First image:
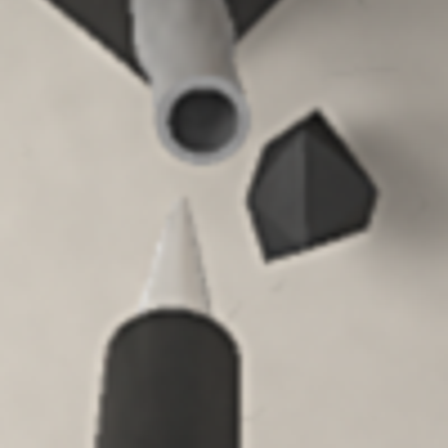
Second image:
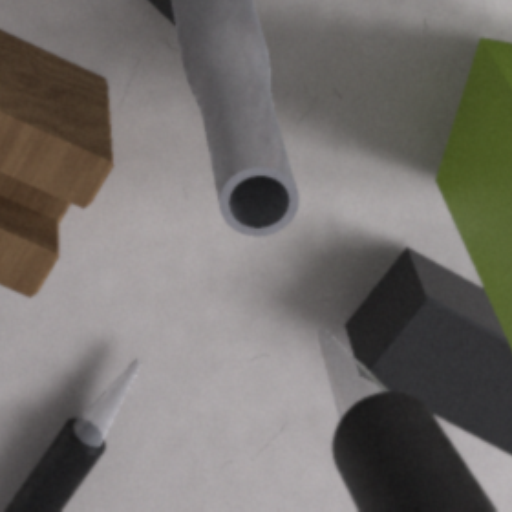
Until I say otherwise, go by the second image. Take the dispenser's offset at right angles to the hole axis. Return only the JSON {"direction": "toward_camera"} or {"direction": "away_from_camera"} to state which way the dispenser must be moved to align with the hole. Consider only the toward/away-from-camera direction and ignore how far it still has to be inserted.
{"direction": "toward_camera"}
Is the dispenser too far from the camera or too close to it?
Too far from the camera, by 1.0 mm.
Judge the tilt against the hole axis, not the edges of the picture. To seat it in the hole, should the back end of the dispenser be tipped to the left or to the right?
left
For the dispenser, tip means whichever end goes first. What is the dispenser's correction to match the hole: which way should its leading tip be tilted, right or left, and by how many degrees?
Right, 7.6 degrees
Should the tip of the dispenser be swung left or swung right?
It should be swung right.
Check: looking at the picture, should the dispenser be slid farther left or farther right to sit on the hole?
Farther left
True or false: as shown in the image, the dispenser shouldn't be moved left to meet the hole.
False
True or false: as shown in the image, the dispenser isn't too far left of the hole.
True
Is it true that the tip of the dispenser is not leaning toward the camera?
Yes
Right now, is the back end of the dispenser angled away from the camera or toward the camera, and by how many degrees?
Toward the camera, 10.3 degrees
